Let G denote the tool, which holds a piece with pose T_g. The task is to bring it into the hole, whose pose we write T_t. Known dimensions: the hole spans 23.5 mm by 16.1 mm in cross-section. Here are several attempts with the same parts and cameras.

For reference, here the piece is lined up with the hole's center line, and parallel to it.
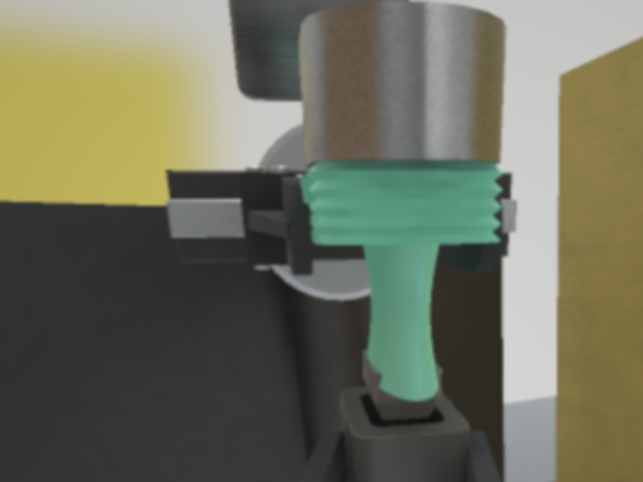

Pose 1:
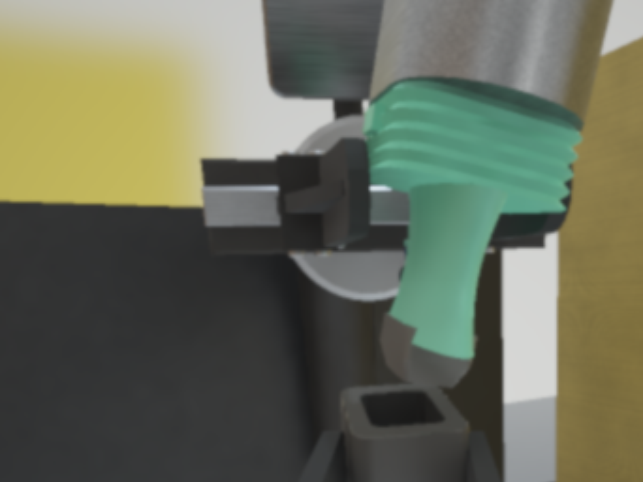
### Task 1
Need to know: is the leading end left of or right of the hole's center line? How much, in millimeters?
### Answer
Right, 4 mm
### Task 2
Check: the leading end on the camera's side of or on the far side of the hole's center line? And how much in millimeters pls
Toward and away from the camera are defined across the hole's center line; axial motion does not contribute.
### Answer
Camera's side, 7 mm
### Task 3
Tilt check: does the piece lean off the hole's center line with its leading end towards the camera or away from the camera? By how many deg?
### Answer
Towards, 5°
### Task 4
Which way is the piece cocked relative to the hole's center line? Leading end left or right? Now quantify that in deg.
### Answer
Left, 11°
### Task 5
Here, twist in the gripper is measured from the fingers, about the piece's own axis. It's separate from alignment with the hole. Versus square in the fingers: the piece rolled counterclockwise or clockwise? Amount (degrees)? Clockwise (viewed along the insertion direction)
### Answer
Counterclockwise, 4°

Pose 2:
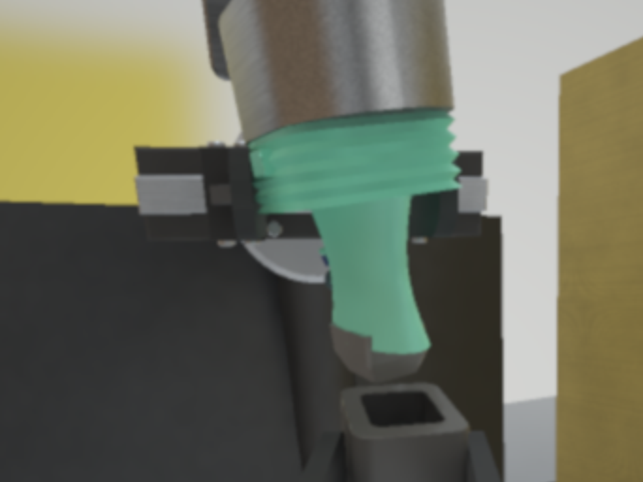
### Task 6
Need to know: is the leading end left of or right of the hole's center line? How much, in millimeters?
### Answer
Left, 4 mm
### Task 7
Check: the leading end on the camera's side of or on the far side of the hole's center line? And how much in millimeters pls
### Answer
Far side, 4 mm
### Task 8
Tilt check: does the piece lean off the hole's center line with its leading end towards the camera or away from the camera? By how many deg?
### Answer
Away, 1°
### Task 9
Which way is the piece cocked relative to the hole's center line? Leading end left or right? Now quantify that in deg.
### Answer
Right, 7°
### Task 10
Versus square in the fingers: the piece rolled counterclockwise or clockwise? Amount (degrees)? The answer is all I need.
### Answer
Counterclockwise, 17°

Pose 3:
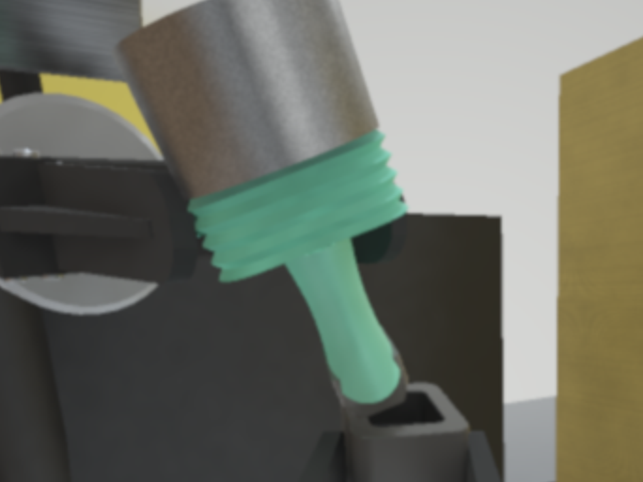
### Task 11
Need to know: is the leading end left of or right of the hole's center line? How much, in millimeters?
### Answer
Left, 6 mm
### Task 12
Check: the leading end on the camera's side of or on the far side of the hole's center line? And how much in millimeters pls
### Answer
Camera's side, 3 mm
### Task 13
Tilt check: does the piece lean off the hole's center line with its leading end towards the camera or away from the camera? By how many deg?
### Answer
Away, 8°
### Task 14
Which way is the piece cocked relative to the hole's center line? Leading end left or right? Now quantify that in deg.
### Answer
Right, 18°
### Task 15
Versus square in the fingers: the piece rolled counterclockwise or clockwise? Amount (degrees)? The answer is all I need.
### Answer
Clockwise, 31°

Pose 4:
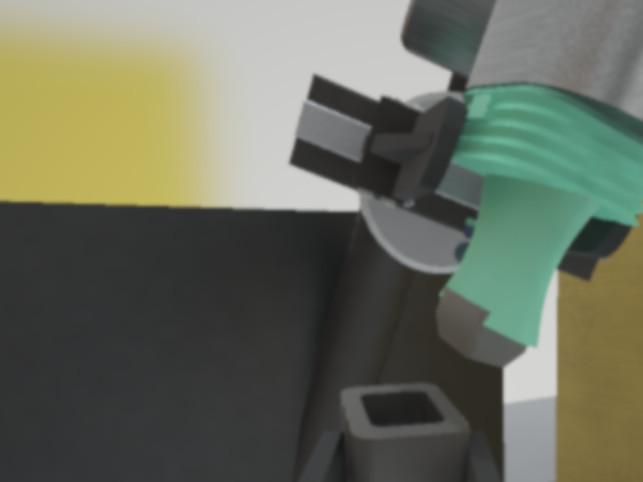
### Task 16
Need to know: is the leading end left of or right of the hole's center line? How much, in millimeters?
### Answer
Right, 16 mm
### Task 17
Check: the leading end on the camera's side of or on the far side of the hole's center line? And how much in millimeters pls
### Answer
Far side, 5 mm
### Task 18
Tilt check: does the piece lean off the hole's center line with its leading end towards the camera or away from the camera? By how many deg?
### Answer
Towards, 2°
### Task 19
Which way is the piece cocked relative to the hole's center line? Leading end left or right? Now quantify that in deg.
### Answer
Left, 20°
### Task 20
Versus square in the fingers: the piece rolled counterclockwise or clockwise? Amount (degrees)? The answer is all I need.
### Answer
Counterclockwise, 16°

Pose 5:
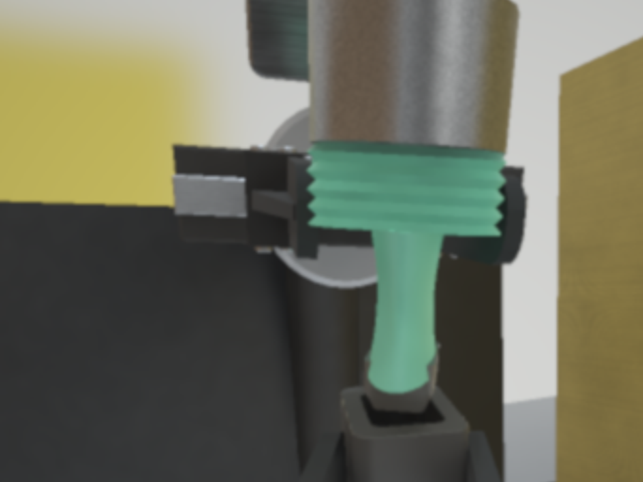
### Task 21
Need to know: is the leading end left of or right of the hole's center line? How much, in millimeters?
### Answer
0 mm
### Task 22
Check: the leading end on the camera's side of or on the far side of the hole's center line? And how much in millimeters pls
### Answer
Camera's side, 2 mm
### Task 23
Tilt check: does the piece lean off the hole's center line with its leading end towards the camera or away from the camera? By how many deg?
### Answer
Away, 1°
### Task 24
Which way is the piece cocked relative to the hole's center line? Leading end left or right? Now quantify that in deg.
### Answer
Left, 3°
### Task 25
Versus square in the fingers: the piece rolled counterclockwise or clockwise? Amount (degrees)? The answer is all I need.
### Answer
Clockwise, 16°

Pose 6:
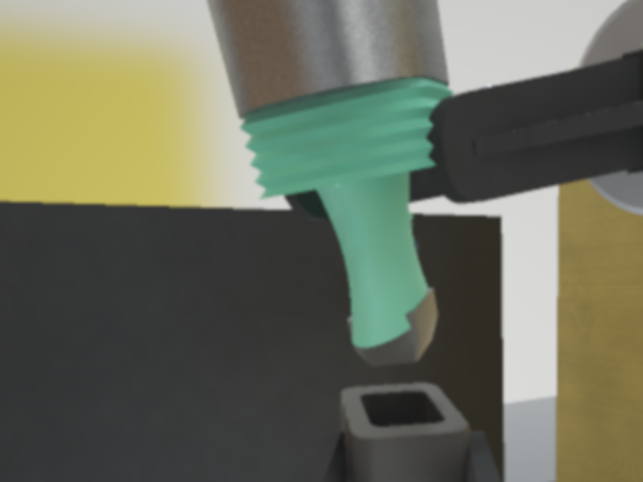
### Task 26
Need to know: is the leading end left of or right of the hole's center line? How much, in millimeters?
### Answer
Right, 1 mm
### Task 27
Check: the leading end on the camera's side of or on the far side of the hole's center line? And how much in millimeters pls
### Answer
Far side, 2 mm
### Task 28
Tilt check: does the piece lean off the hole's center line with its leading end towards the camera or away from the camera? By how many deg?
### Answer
Away, 3°
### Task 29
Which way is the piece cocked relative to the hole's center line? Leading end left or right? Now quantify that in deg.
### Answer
Right, 10°
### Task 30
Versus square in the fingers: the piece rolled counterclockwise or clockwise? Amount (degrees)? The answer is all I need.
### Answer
Counterclockwise, 30°

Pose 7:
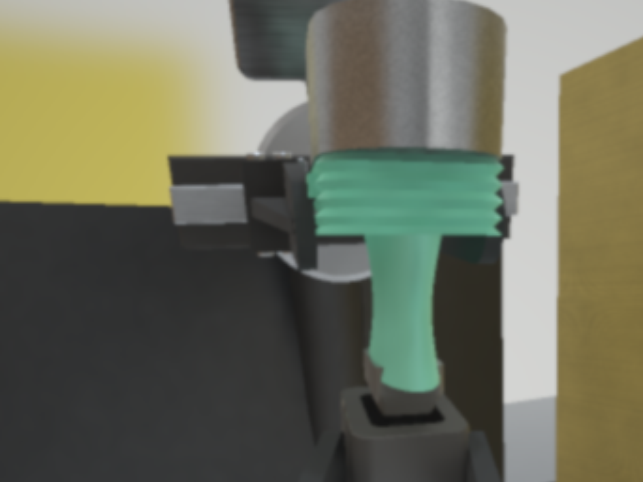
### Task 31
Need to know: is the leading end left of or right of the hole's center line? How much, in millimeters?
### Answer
0 mm
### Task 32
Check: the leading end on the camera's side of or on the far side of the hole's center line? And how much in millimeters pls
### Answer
0 mm
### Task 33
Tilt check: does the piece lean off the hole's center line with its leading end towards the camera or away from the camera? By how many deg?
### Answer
Towards, 3°
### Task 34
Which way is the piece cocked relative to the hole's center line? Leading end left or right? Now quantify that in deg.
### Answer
0°
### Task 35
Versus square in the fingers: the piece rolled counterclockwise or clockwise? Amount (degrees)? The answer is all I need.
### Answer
0°
